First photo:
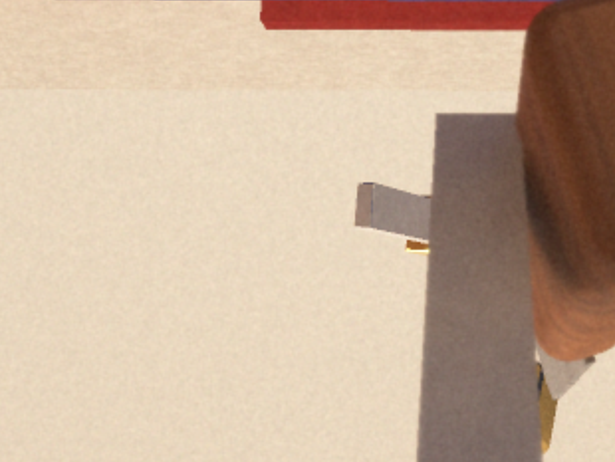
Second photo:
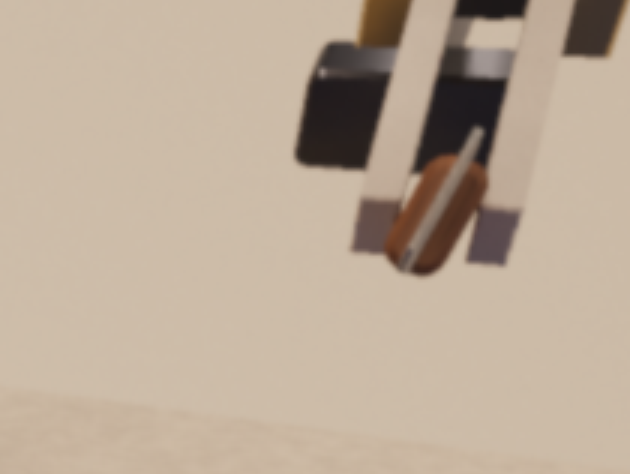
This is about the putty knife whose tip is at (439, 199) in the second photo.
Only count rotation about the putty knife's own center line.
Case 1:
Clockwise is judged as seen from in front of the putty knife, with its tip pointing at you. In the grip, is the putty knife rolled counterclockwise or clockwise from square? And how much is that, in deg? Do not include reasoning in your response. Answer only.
clockwise, 16.1°
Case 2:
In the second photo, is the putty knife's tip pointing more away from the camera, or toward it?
toward
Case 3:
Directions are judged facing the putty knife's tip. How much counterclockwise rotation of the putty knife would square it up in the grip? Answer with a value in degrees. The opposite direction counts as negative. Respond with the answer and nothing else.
16.1
